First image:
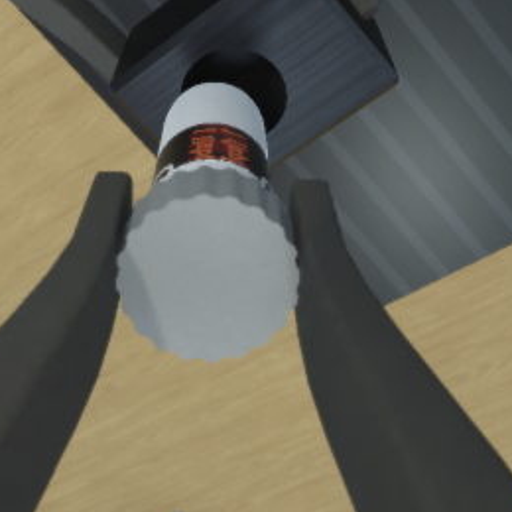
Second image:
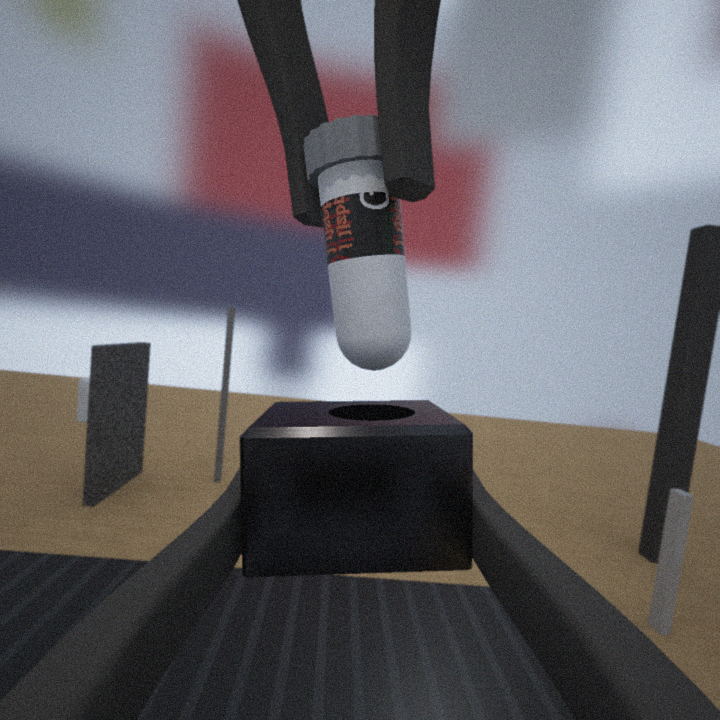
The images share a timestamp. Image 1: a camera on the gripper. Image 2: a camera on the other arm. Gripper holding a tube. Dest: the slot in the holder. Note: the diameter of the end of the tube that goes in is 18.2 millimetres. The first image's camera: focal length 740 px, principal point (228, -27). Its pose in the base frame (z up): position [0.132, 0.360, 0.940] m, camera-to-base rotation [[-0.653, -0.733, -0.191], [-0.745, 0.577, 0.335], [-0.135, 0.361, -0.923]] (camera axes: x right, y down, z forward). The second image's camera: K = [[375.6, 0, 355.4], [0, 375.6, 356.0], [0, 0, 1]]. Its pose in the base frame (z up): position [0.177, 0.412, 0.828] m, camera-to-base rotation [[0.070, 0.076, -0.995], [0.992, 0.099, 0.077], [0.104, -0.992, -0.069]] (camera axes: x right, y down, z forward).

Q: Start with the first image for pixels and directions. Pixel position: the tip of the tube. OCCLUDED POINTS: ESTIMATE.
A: (215, 114)
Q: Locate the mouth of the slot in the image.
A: (233, 97)
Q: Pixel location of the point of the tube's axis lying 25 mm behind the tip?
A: (212, 174)
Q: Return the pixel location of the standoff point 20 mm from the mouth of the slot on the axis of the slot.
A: (231, 150)
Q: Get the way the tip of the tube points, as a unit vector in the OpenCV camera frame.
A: [0.00, -0.20, 0.98]
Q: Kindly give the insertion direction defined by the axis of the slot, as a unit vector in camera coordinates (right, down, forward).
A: [0.03, -0.32, 0.95]
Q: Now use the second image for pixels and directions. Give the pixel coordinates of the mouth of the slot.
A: (371, 411)
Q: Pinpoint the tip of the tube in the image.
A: (377, 369)
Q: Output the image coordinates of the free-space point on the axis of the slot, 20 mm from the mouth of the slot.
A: (371, 333)
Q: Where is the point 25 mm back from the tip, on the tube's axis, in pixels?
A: (366, 265)
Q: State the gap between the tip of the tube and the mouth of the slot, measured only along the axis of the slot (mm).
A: 11.1
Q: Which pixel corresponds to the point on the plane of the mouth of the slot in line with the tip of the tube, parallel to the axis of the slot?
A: (377, 414)
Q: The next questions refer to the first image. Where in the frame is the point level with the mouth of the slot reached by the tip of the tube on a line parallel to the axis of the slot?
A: (217, 87)
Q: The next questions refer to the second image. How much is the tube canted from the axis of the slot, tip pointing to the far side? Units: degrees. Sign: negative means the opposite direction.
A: 5
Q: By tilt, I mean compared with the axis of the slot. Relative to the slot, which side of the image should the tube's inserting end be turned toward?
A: Left
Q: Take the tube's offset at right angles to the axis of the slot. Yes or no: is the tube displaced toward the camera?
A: Yes
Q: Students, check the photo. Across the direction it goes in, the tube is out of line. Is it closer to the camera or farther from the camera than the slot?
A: Closer
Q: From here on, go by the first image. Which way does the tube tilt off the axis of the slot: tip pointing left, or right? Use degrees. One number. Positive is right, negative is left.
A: -1
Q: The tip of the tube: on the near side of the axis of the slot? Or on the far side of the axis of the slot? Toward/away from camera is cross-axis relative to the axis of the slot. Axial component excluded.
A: Near side
